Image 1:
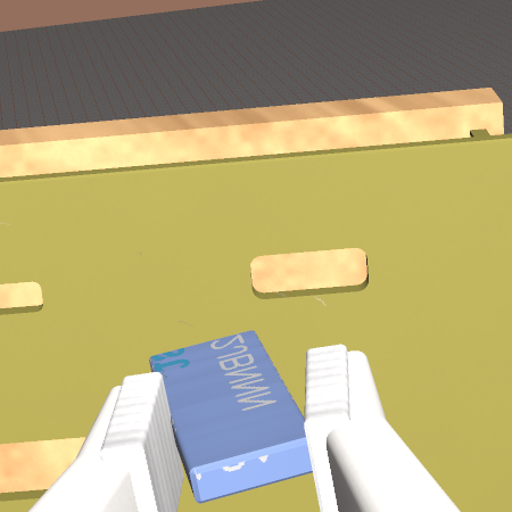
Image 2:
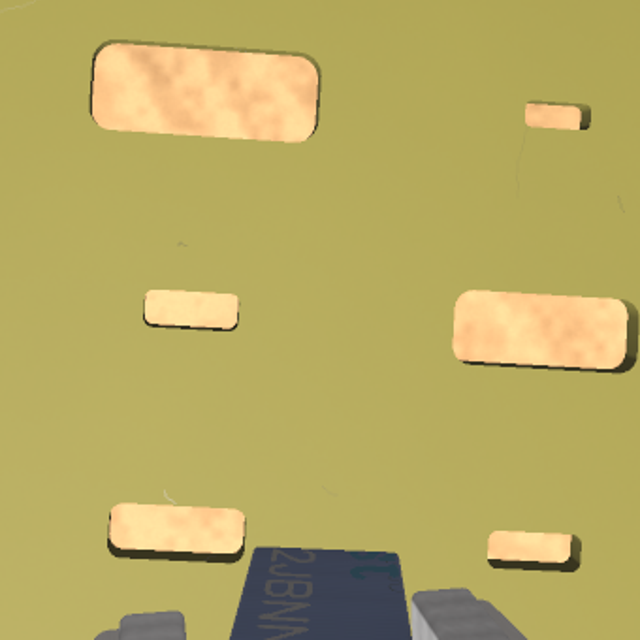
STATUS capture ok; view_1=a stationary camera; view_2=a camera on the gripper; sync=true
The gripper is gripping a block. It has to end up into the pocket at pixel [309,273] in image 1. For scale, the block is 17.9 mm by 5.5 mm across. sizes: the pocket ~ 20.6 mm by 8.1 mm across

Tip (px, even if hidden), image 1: (204, 356)
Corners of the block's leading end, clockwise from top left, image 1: (152, 358), (250, 332), (255, 355), (157, 380)
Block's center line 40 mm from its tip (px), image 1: (256, 470)
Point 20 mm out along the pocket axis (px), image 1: (315, 317)
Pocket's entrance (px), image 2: (177, 533)
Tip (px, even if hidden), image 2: (325, 569)
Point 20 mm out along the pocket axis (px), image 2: (174, 604)
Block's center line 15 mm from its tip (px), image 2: (322, 635)
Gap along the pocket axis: 20.0 mm
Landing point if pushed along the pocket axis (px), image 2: (301, 505)
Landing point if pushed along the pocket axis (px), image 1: (207, 310)
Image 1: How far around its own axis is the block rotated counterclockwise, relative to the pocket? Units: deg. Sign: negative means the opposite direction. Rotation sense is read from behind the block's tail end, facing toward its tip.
5
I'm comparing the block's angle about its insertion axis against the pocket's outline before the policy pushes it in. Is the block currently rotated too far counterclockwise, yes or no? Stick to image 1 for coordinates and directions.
Yes.
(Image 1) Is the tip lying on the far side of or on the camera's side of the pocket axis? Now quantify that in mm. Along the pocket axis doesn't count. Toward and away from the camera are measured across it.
Far side, 6.2 mm
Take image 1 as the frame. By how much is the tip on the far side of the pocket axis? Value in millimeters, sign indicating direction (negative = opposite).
6.2
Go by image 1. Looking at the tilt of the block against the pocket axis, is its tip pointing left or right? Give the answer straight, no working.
Left
